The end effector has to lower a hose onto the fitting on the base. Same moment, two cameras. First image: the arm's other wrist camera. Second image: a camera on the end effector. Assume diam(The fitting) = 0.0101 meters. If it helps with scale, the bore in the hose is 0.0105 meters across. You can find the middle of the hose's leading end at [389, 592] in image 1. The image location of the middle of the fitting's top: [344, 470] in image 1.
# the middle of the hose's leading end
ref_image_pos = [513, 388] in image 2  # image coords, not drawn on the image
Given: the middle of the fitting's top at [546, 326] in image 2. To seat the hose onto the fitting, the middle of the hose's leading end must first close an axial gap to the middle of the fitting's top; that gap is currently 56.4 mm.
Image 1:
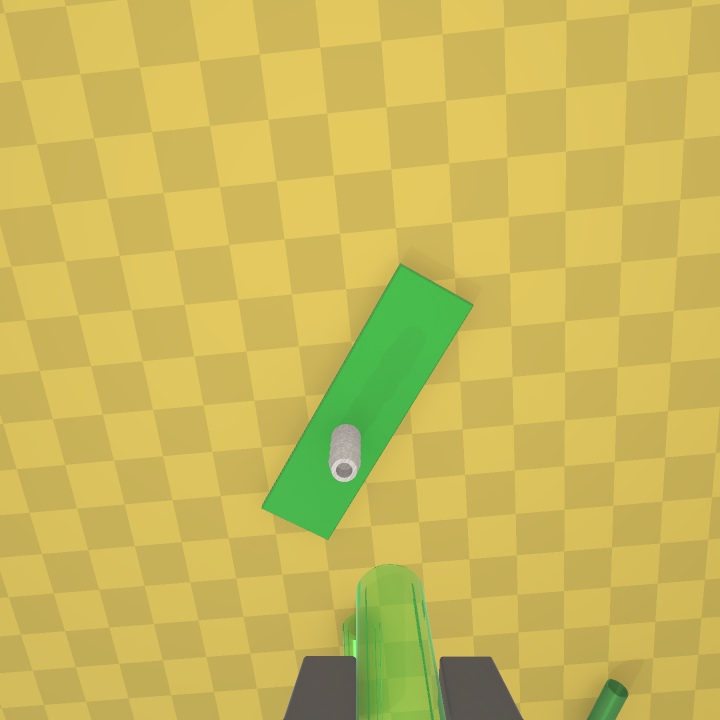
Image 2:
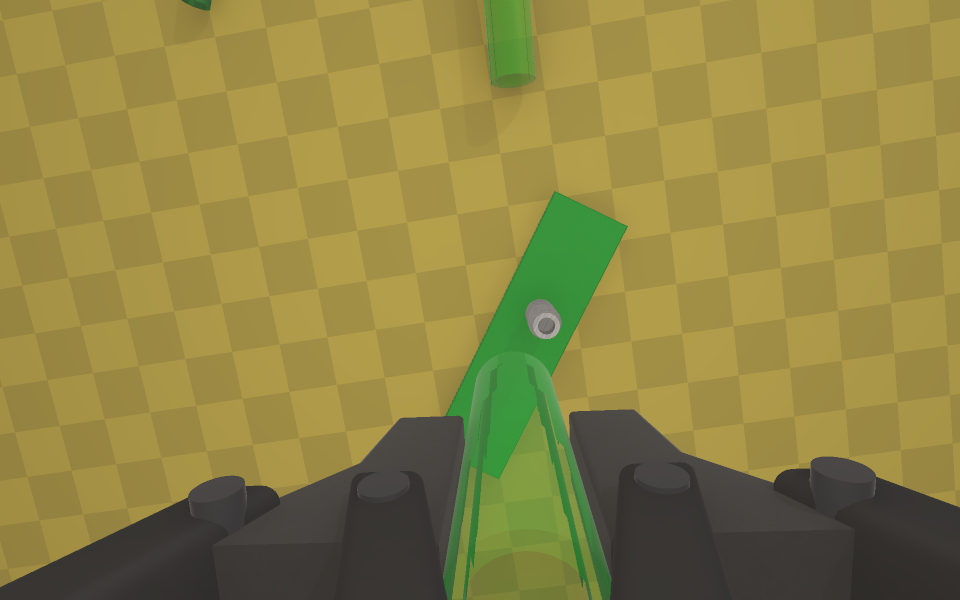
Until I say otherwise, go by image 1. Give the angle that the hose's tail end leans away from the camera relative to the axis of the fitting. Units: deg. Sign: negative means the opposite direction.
-2

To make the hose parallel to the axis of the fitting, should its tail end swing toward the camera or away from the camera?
Away

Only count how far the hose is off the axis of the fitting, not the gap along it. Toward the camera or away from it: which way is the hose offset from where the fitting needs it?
Toward

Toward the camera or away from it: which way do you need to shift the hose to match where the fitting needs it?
Away

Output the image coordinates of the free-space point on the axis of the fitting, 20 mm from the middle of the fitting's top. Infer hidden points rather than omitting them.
[342, 505]

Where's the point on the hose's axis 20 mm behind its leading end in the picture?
[395, 664]

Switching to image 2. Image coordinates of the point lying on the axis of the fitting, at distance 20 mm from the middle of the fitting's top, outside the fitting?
[553, 339]

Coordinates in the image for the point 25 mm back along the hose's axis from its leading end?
[517, 451]

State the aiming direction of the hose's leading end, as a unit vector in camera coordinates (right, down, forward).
[0.04, -0.16, 0.99]

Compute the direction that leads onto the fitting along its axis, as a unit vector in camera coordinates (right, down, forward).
[0.03, -0.12, 0.99]

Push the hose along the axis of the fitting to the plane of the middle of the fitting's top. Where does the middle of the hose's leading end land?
[508, 331]

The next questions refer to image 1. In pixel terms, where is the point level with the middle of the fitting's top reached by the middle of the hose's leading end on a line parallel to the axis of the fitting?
[381, 467]

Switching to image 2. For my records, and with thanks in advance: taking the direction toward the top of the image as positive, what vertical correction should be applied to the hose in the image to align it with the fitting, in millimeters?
+1.6 mm

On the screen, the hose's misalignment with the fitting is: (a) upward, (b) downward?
(b) downward
